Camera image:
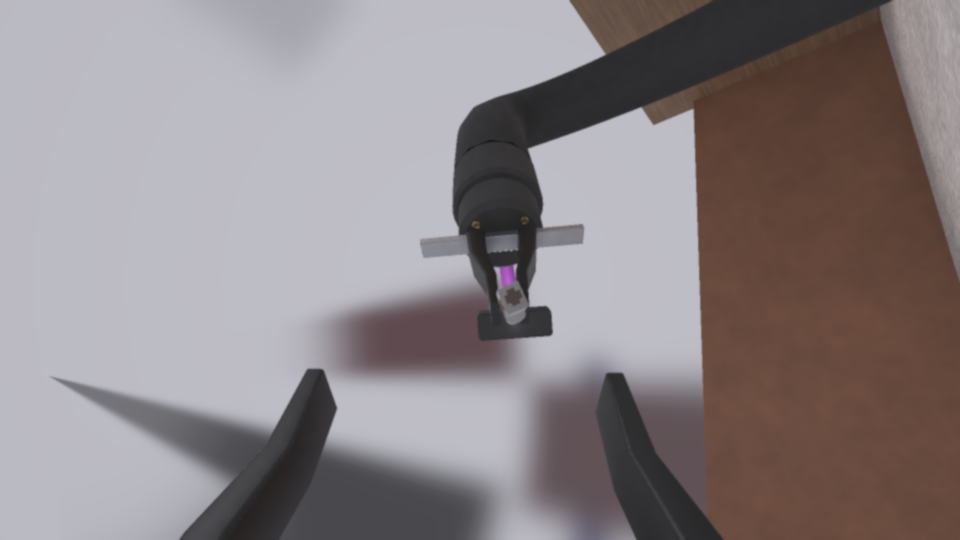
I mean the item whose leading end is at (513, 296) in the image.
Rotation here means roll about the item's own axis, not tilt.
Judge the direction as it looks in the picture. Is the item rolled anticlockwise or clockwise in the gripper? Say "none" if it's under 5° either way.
Anticlockwise
